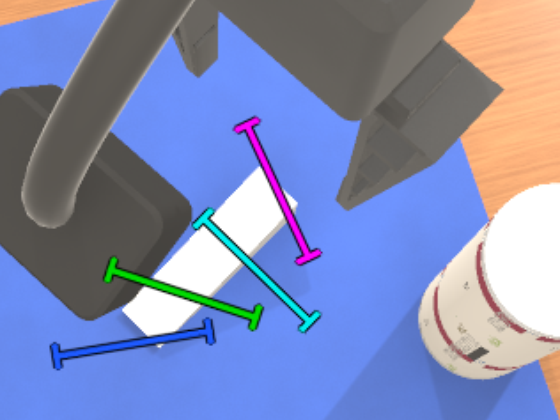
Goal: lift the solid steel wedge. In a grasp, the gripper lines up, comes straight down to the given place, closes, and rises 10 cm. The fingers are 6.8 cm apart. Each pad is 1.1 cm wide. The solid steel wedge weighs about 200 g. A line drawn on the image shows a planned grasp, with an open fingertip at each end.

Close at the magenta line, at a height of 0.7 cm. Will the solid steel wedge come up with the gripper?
No.
